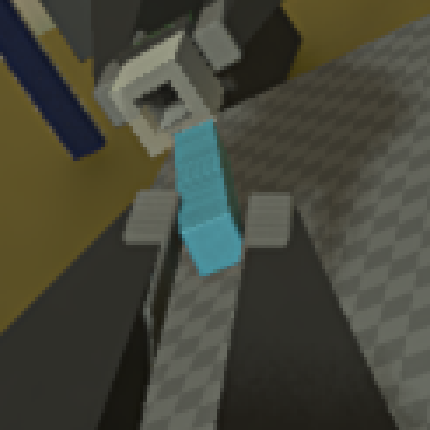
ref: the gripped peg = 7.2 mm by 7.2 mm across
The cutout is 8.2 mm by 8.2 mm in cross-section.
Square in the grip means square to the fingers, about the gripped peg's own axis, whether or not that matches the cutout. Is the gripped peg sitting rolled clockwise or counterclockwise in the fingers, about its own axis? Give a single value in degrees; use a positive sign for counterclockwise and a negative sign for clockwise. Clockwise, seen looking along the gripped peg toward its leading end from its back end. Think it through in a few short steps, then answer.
Across its leading end, its midline runs from (181, 152) to (220, 137)
Square in the fingers, that would run from (180, 144) to (222, 144)
So it's rolled about 22° counterclockwise
Answer: 22

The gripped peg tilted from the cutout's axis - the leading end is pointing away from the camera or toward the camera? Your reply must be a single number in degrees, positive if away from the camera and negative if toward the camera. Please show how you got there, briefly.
Leading end at (201, 144)
30 mm back along its center line: (208, 200)
If it were straight, that would be at (181, 221)
The difference has a component of 27.3 px toward the camera
At about 5.91 px/mm, that's 27.3 / 5.91 = 4.6 mm
Its back end leans asin(4.6 / 30) = 9° that way, so its leading end points away from the camera
Answer: 9

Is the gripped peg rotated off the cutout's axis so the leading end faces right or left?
Left

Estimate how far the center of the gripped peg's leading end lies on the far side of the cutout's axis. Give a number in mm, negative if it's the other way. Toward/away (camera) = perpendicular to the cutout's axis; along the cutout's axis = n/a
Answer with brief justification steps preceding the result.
Leading end at (201, 144), cutout at (162, 108)
Gap along the axis ≈ 18.4 mm
Pushed straight in, it lands at (211, 106)
Its miss has a component of 16.9 px toward the camera
Scale that way ≈ 4.93 px/mm
Offset = 16.9 / 4.93 = 3.4 mm
Answer: -3.4

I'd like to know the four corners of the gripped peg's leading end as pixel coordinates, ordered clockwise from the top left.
(173, 133), (212, 118), (228, 155), (190, 170)

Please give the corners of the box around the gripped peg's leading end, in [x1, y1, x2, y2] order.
[173, 118, 228, 170]

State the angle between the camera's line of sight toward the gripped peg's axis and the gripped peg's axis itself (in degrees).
16°

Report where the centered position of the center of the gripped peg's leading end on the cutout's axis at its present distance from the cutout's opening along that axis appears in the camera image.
(148, 146)
